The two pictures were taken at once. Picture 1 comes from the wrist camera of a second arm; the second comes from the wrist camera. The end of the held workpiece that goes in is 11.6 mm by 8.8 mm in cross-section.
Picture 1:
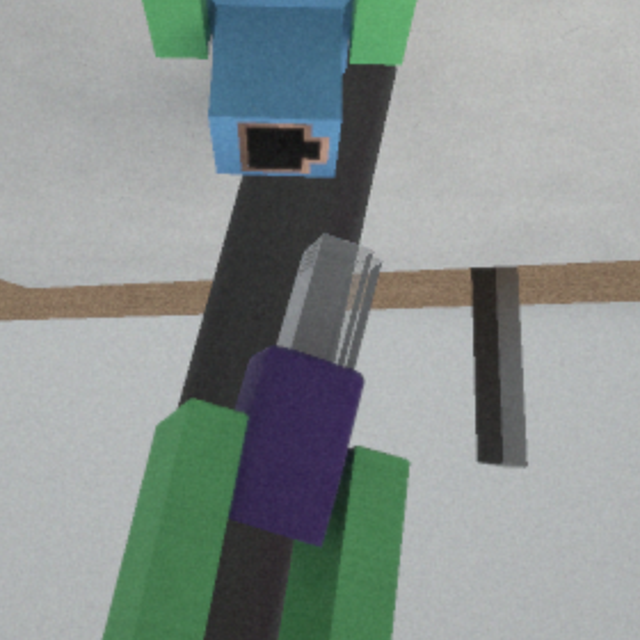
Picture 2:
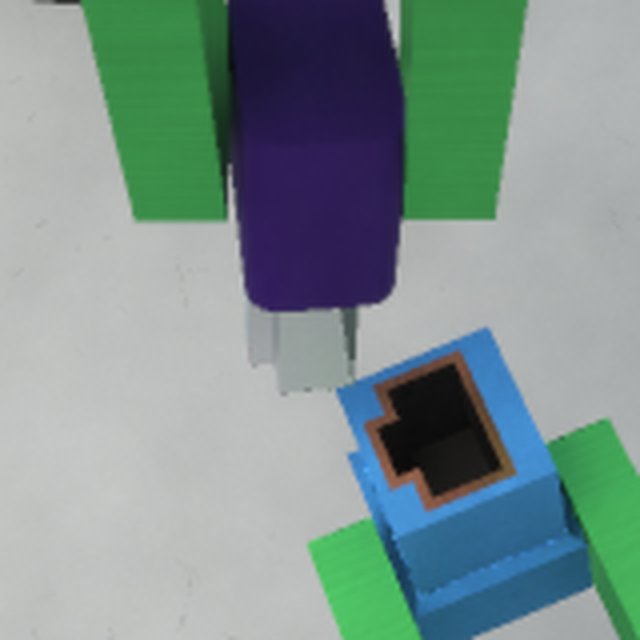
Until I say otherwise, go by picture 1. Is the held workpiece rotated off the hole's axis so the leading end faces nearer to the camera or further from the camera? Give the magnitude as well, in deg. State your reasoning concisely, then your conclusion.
If it were straight, the held workpiece would be seen about 70° from end-on
It's seen about 75° from end-on
Its rear end leans 75 - 70 = 5° further from the camera, so its leading end points nearer to the camera
Answer: 5 deg nearer
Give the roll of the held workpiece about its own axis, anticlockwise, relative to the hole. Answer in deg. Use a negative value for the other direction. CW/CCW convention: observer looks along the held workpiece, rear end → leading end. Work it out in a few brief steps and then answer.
Across its leading end, its midline runs from [305, 238] to [369, 260]
Matched to the hole, that would run from [305, 240] to [370, 259]
So it's rolled about 12° clockwise
Answer: -12
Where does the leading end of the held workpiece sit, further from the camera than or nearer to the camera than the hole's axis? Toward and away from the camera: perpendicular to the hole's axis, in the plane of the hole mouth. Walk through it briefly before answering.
Picture 1: leading end at [337, 249], hole at [275, 148]
Picture 2: leading end at [308, 340], hole at [443, 429]
Let g be the gap along the axis, d the offset away from picture 1's camera, and s the offset to the right in picture 1
s ≈ 8.3 mm
In picture 1 it looks 12.7 mm out along the axis: 0.9 g + 0.44 d - 0.02 s = 12.7
In picture 2 it looks 11.1 mm out along the axis: 0.43 g + 0.9 d - 0.12 s = 11.1
Solving: g = 10.1 mm, d = 8.6 mm
Answer: Further
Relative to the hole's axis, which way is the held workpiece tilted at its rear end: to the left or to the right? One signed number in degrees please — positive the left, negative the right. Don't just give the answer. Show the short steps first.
Leading end at [337, 249]
30 mm back along its center line: [270, 490]
If it were straight, that would be at [336, 500]
The difference has a component of 66.0 px to the left
At about 8.68 px/mm, that's 66.0 / 8.68 = 7.6 mm
Its rear end leans asin(7.6 / 30) = 15° that way, so its leading end points to the right
Answer: 15
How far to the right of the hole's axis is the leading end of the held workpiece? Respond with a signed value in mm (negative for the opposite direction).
8.3
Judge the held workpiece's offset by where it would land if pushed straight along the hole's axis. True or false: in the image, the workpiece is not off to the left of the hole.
True
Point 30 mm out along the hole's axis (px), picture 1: [264, 392]
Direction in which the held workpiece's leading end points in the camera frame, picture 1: [0.28, -0.88, 0.38]
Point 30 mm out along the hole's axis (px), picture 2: [396, 267]
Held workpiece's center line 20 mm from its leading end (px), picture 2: [312, 187]
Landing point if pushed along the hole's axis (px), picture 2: [328, 388]
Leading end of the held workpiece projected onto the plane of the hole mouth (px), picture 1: [338, 178]
